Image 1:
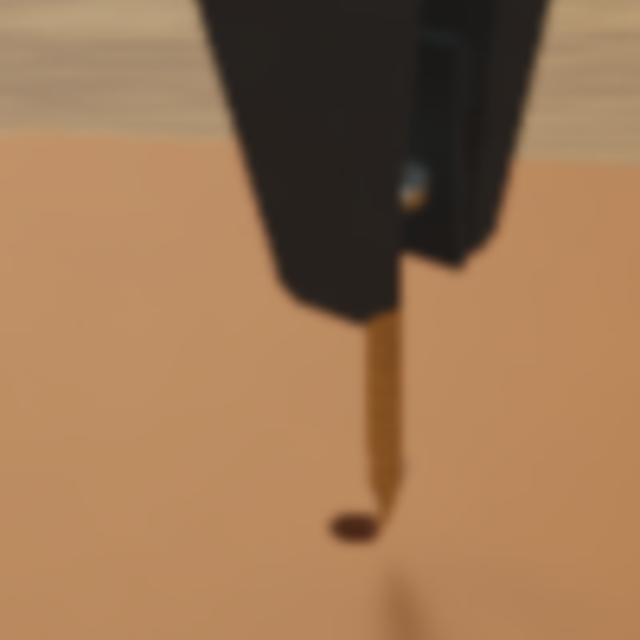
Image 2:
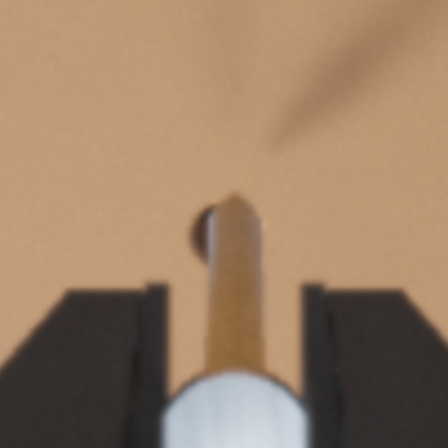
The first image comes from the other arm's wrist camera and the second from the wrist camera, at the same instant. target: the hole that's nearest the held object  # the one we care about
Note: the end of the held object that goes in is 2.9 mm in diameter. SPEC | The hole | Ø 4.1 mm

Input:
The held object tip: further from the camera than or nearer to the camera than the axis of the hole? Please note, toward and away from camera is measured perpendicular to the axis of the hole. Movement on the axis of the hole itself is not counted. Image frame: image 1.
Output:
nearer
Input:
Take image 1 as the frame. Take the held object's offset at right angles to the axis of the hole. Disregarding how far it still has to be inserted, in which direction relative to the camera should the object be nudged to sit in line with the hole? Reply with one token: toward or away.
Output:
away
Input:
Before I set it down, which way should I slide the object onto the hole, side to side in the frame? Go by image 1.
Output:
Left
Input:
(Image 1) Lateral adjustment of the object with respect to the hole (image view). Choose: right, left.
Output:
Left
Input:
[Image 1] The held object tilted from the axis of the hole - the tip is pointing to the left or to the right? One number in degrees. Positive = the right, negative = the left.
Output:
0
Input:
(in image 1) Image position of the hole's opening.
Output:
(356, 527)
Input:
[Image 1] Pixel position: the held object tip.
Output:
(386, 523)
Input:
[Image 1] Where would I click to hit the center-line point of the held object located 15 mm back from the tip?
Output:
(384, 353)
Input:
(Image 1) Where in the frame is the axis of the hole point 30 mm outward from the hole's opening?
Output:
(347, 175)
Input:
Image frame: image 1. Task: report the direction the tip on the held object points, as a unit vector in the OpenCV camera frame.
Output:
[0.06, 0.80, 0.60]
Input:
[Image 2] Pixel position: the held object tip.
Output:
(235, 194)
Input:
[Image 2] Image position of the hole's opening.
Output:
(228, 235)
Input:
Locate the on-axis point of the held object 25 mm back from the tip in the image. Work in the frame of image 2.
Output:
(235, 400)
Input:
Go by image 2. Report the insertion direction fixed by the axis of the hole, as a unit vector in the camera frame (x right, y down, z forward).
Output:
[0.00, -0.28, 0.96]
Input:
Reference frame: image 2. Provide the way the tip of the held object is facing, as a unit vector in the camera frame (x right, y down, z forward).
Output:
[0.00, -0.28, 0.96]
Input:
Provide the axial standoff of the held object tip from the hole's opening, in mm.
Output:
2 mm
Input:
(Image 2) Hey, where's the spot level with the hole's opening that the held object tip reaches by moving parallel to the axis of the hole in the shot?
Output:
(235, 181)
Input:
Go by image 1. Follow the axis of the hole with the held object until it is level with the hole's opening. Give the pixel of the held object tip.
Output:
(386, 544)
